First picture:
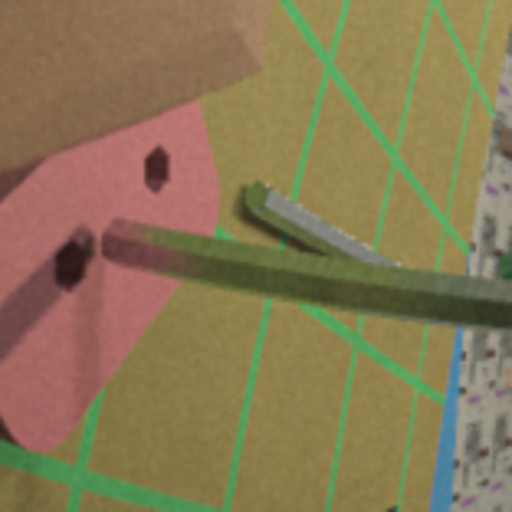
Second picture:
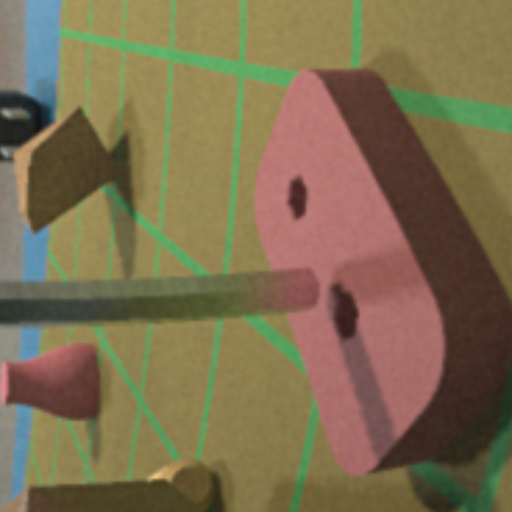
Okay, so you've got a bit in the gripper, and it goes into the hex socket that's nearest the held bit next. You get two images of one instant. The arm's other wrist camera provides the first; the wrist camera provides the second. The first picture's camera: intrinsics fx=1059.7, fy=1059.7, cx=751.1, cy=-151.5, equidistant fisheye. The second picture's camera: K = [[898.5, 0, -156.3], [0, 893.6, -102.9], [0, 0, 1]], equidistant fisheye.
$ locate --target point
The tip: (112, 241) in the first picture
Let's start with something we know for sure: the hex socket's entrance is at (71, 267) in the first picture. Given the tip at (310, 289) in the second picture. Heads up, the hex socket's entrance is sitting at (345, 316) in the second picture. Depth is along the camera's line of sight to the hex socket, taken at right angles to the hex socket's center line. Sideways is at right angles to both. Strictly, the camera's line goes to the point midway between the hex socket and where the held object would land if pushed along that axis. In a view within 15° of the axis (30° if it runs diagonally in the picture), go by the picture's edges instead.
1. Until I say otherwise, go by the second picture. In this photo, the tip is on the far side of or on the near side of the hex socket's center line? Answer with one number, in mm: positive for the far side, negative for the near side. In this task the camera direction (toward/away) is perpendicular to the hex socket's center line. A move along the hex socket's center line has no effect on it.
2.9
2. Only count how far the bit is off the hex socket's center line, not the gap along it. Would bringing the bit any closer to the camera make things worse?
No
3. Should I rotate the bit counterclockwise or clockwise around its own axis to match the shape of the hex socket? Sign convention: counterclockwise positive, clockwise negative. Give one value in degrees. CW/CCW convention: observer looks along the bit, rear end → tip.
-5
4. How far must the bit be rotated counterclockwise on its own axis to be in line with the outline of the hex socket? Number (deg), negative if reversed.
-5
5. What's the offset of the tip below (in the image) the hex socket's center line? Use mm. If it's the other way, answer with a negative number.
-3.2
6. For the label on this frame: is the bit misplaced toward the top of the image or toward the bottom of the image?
Top
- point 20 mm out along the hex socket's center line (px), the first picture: (258, 309)
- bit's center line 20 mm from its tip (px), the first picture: (301, 278)
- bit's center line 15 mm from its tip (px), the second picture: (171, 300)
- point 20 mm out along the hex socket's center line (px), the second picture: (154, 334)
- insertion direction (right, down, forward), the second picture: [1.00, 0.03, -0.05]
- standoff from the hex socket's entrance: 2.3 mm
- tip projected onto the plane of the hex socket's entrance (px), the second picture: (331, 286)
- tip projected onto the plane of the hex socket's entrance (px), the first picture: (93, 236)
